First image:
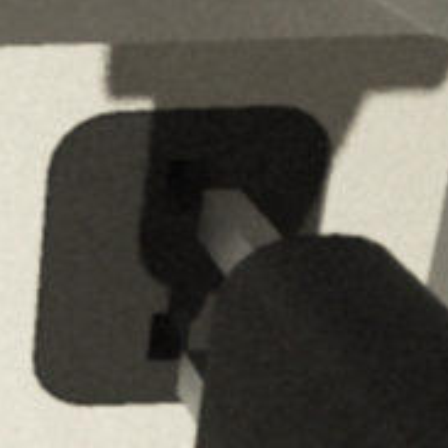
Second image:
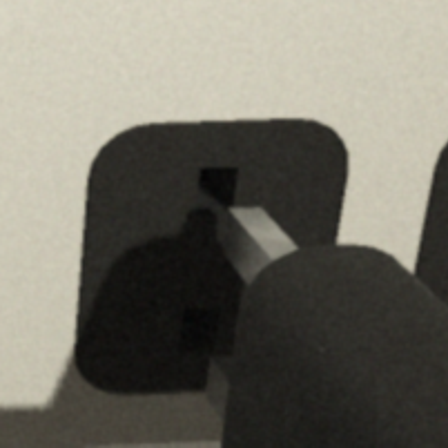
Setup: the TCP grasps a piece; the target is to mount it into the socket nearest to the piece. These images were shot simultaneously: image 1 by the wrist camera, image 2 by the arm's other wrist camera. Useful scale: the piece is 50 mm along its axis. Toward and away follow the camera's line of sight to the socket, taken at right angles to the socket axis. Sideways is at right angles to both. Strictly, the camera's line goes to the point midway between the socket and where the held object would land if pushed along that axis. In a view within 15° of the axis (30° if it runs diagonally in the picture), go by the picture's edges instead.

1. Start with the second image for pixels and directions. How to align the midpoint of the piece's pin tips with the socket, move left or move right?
Right
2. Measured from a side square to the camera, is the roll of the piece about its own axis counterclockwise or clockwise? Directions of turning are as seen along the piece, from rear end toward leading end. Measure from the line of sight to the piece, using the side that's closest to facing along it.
Clockwise
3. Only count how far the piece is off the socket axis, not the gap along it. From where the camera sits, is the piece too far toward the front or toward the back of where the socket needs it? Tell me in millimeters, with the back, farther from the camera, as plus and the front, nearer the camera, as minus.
+0.8 mm
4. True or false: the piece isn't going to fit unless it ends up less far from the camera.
True
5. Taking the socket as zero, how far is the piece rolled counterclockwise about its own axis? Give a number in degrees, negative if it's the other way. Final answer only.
0.0
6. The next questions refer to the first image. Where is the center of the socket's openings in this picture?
[178, 263]
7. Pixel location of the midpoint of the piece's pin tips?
[204, 291]
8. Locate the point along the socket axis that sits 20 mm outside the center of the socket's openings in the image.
[273, 396]
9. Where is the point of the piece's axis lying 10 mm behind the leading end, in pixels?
[253, 359]
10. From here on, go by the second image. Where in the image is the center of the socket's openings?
[207, 263]
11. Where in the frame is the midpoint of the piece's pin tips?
[230, 302]
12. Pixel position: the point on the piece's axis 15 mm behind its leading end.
[300, 397]
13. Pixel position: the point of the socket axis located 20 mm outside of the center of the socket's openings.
[295, 382]
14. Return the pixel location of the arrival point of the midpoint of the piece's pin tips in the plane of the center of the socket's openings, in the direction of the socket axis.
[206, 269]
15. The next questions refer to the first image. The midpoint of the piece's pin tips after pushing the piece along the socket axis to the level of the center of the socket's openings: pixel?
[179, 256]
